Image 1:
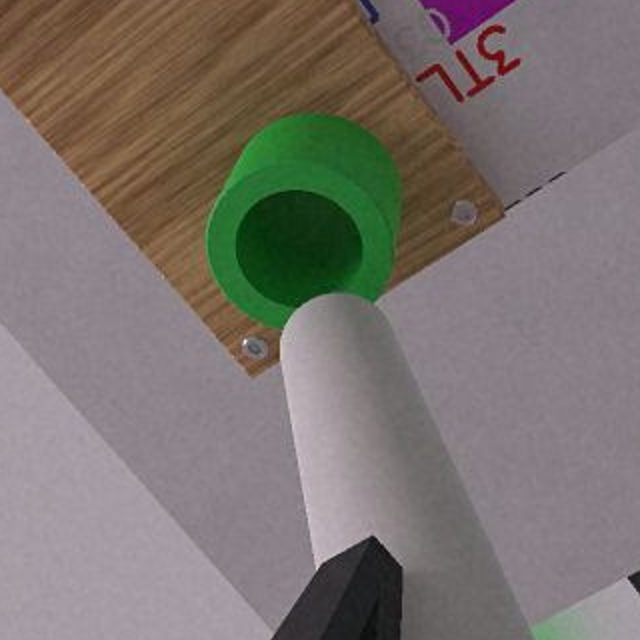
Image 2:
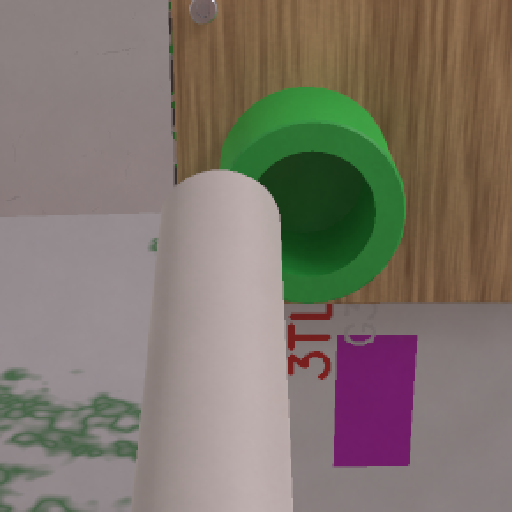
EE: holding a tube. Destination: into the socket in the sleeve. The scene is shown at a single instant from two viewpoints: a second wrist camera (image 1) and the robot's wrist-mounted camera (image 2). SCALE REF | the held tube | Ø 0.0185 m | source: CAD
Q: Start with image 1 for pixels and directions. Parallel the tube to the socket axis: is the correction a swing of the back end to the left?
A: Yes

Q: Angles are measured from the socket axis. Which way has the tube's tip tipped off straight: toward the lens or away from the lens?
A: Away from the lens, by 12°.

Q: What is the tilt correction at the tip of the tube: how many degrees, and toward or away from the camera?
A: 12° toward the camera

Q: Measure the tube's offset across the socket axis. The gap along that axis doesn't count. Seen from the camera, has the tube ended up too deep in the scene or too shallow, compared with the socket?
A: Too deep

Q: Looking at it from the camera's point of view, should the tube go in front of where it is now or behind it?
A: front
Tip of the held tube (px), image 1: (337, 348)
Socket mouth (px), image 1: (299, 250)
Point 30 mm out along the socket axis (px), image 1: (271, 334)
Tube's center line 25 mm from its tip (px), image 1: (355, 405)
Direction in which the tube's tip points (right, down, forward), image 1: [-0.18, -0.30, 0.94]
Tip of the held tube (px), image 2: (220, 223)
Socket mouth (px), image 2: (310, 215)
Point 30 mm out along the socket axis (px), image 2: (320, 281)
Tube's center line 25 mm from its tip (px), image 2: (217, 321)
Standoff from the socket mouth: 1.0 cm
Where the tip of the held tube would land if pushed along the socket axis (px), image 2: (221, 205)
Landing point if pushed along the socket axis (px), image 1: (343, 321)
